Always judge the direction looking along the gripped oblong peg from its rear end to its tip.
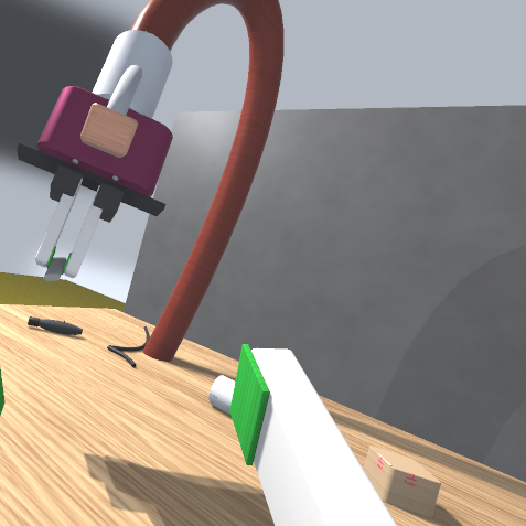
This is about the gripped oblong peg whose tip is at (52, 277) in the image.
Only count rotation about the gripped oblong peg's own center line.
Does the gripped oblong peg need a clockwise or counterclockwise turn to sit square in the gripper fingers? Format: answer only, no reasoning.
Counterclockwise
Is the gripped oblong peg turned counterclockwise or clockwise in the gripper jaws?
Clockwise
